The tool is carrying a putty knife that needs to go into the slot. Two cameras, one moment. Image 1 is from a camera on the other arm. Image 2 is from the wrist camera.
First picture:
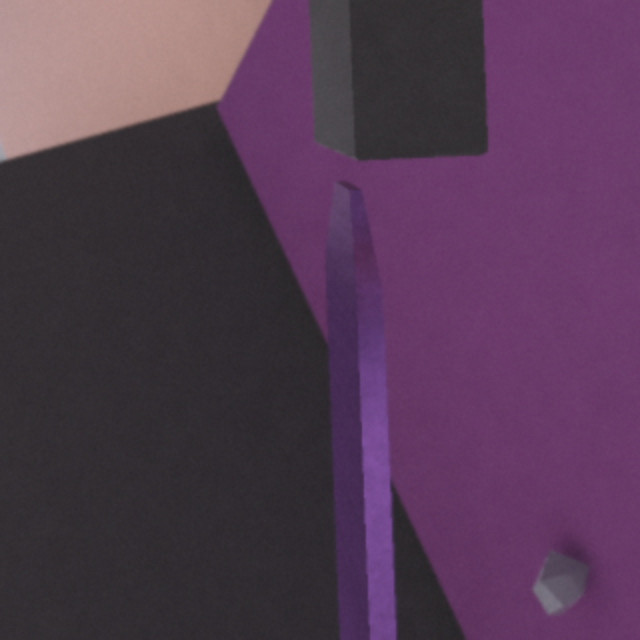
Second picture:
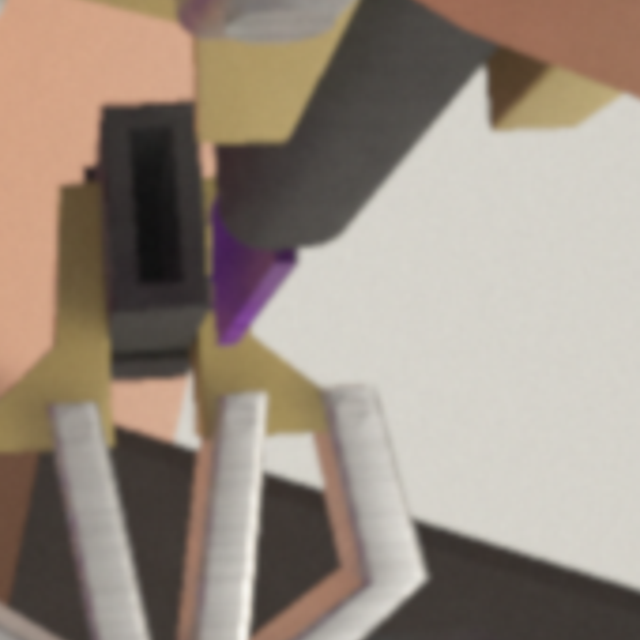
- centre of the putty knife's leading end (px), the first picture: [347, 185]
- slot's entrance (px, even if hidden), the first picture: [389, 149]
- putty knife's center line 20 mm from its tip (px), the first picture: [356, 399]
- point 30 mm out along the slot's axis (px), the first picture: [400, 432]
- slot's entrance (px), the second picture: [156, 205]
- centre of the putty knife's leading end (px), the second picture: [216, 288]
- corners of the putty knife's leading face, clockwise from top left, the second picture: [210, 258], [219, 257], [222, 318], [213, 318]
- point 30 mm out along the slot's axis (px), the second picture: [172, 144]
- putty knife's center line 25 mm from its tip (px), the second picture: [238, 249]
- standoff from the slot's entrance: 2.4 mm
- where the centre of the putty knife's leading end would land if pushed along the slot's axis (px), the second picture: [214, 291]
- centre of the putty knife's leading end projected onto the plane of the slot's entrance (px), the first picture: [346, 159]
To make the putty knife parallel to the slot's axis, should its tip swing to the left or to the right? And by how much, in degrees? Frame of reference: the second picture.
0°
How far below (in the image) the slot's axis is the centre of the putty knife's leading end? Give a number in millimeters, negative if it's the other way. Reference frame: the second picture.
10.8
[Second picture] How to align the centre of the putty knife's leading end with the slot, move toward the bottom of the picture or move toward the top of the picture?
up
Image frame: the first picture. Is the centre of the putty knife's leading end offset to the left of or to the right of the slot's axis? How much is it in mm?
4.3 mm left
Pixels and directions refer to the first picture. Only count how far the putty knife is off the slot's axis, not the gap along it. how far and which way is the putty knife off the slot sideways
4.3 mm left
